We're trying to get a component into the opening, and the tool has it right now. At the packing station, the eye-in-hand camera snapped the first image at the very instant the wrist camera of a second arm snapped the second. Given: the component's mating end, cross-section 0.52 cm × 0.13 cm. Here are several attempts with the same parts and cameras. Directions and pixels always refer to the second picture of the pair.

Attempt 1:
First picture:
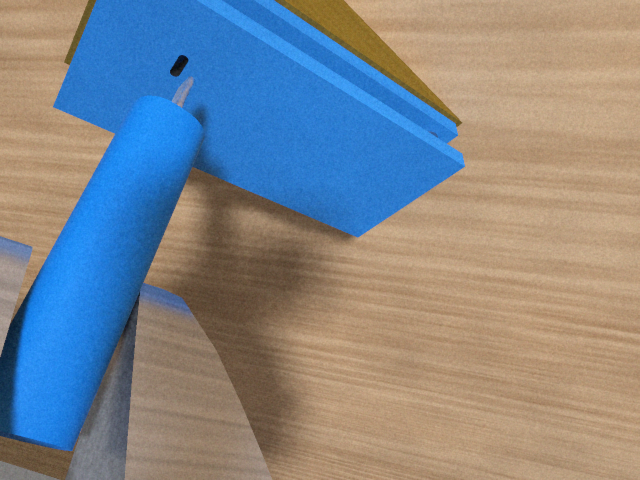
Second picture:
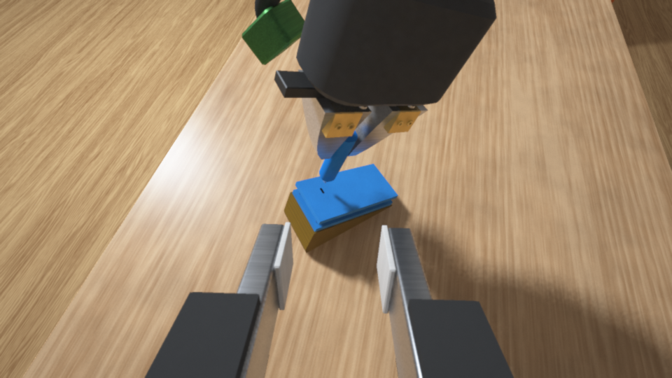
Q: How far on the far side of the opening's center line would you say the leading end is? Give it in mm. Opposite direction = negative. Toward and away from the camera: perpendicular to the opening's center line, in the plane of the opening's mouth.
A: 3.2
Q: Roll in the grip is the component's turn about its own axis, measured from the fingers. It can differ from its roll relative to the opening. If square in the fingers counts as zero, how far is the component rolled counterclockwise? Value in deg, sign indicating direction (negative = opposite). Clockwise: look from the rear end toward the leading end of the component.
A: 1
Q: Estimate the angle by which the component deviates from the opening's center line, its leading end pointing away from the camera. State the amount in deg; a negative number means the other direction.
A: 12
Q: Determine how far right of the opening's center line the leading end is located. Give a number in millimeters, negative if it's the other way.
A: -2.1
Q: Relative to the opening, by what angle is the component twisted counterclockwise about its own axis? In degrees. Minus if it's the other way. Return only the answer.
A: -5
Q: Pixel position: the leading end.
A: (324,181)
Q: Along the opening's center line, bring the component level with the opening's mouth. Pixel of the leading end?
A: (321,187)

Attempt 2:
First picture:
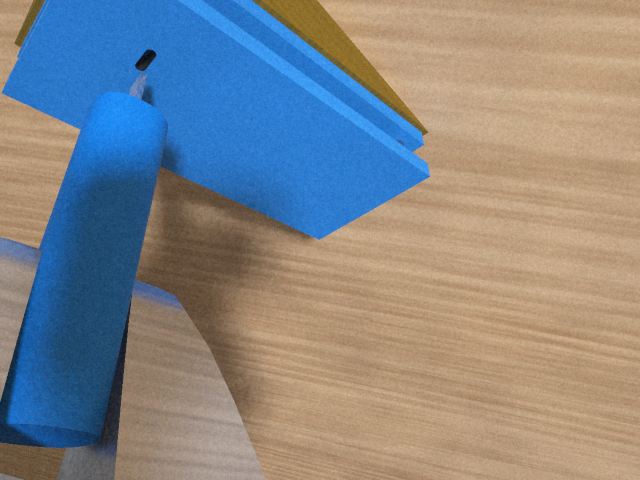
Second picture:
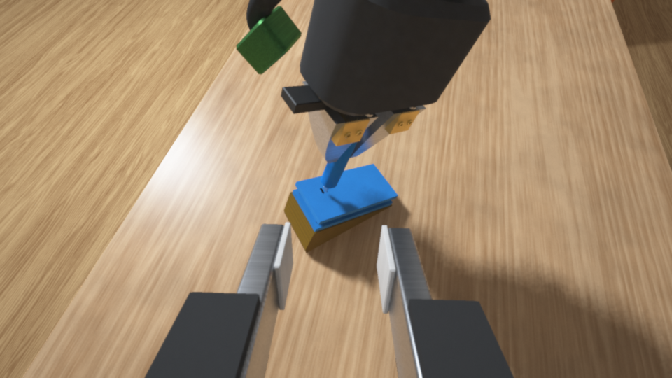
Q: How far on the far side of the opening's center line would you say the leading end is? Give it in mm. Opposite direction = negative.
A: -1.1
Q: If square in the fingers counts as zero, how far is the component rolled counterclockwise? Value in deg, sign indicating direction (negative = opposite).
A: 0
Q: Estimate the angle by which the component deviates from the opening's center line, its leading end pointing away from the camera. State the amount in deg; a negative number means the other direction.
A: 1
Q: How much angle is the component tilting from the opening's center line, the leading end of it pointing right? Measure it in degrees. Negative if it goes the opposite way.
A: 2
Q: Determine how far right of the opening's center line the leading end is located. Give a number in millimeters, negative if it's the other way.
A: 2.0
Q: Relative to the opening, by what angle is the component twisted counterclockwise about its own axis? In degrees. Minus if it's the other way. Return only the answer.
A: 1
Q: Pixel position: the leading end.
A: (325,190)
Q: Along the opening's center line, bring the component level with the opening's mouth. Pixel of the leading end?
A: (323,192)
